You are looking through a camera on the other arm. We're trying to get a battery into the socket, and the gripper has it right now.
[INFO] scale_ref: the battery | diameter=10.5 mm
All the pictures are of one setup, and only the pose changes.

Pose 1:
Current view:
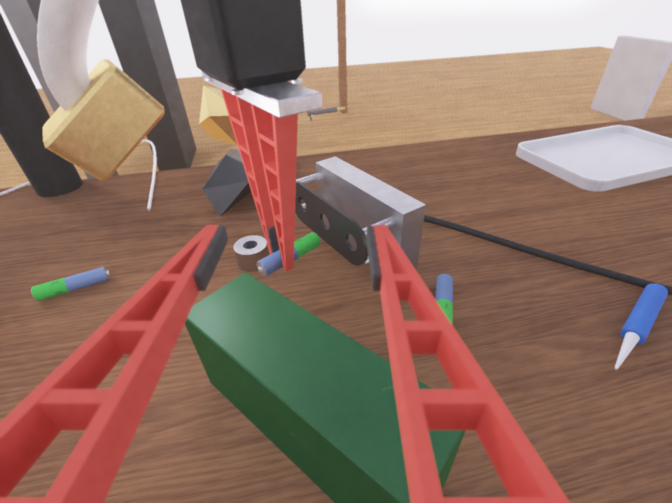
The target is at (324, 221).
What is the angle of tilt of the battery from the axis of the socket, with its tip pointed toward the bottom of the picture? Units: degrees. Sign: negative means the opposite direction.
-5
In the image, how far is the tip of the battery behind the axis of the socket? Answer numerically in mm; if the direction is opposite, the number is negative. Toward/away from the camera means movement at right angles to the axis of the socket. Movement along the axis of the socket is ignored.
4
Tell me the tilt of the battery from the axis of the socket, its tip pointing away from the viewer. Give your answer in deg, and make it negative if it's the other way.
9

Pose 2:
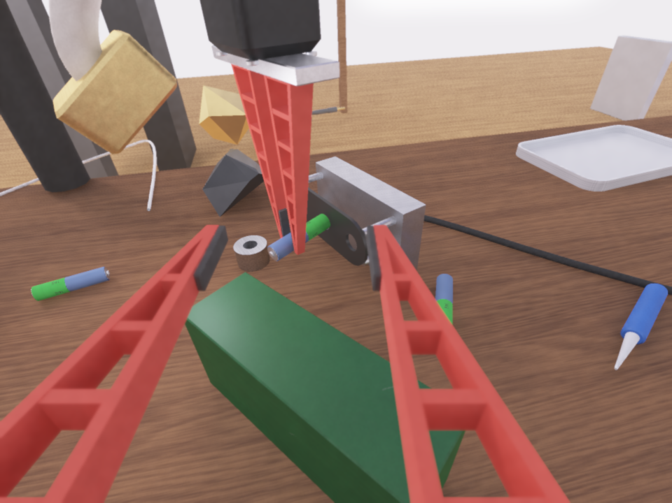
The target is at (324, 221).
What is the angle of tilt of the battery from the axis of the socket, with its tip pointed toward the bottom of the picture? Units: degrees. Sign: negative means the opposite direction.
-9
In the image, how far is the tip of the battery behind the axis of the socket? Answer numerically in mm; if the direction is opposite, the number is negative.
-3
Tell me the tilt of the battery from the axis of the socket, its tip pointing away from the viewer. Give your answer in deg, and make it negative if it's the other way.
8

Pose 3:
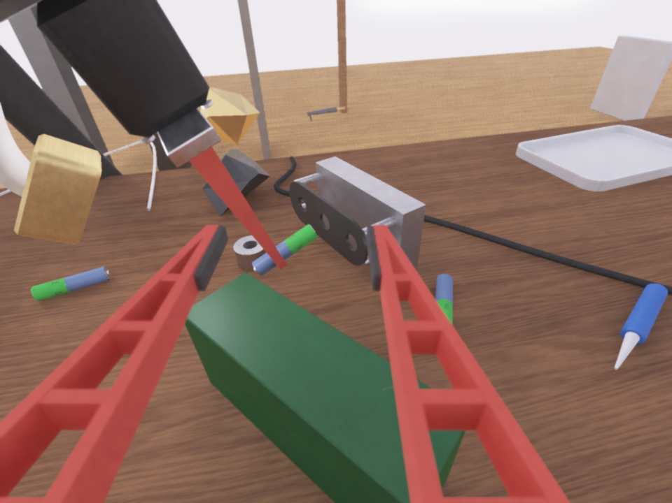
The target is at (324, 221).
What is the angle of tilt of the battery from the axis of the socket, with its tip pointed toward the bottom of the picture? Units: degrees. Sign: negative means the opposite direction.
-12
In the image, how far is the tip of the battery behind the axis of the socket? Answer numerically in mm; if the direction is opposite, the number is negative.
-2
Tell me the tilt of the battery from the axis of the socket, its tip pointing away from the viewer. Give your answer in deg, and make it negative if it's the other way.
-17

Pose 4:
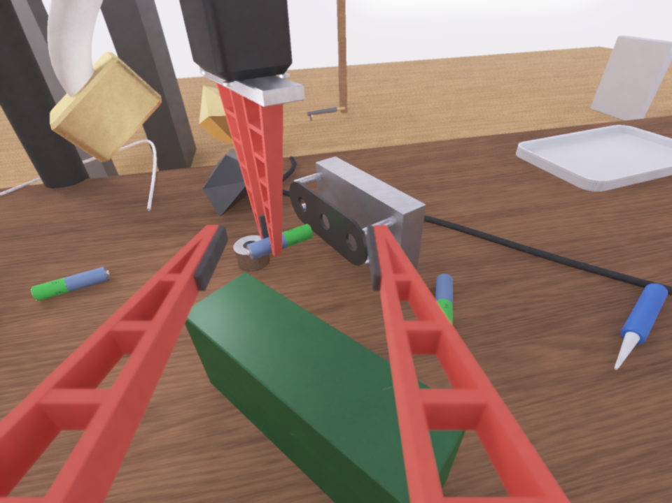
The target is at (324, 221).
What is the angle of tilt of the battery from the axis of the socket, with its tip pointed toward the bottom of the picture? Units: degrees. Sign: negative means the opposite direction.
2
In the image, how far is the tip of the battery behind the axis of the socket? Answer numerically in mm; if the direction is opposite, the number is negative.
13
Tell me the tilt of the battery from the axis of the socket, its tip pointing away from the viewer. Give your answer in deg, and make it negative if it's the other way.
-1

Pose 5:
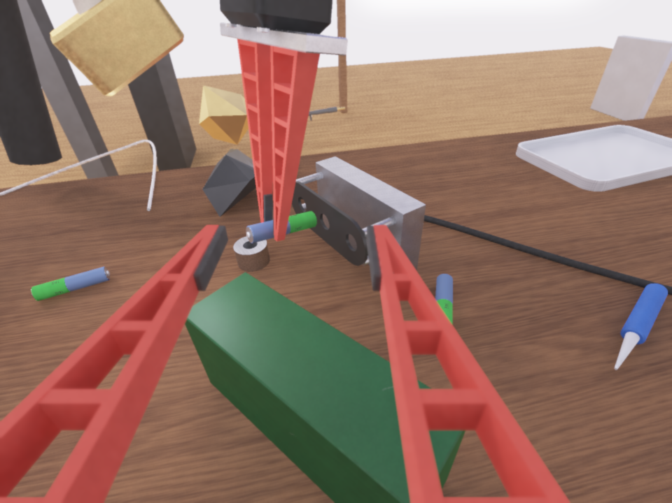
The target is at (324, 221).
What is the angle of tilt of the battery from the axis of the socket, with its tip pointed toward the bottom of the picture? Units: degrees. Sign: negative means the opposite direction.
6
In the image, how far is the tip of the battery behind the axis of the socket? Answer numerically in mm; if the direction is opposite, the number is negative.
-3
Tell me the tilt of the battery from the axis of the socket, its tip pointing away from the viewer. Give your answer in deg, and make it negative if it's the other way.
7

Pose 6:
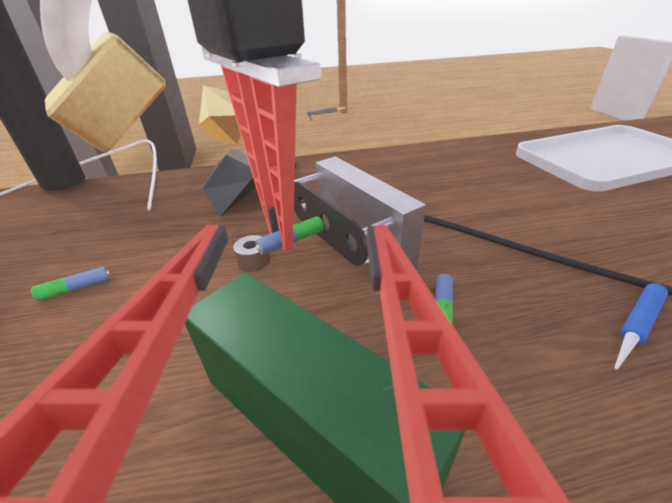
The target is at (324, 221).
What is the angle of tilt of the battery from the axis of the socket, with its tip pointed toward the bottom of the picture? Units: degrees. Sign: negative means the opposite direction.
0
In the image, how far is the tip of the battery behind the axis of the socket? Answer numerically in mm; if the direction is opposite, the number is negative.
0
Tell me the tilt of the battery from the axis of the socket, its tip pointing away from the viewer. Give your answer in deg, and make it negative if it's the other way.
0

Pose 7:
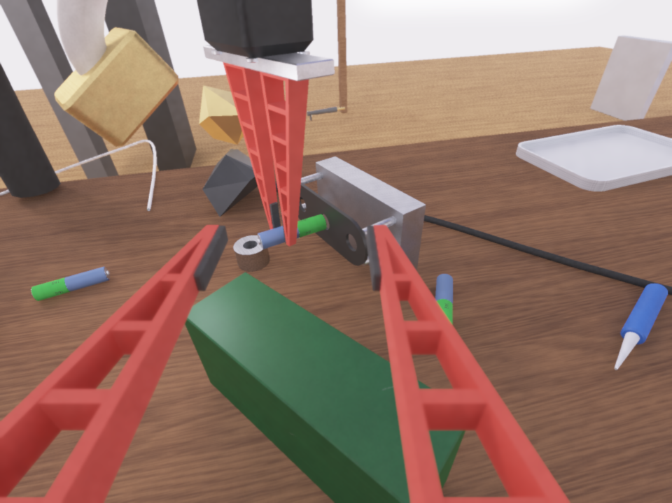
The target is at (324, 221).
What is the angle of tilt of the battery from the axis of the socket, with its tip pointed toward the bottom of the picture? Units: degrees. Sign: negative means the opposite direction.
4
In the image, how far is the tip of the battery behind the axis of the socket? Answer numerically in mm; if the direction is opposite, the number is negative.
0
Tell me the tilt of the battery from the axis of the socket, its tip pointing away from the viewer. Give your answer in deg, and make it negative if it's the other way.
-6

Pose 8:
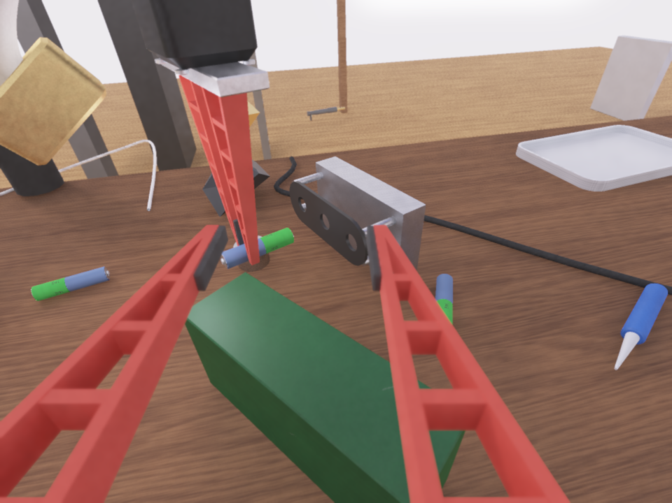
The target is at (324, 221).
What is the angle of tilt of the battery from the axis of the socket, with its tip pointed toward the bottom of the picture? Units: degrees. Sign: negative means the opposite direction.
0
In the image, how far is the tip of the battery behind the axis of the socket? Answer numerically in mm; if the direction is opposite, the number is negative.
0
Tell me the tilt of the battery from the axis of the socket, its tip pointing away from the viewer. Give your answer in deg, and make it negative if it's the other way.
0
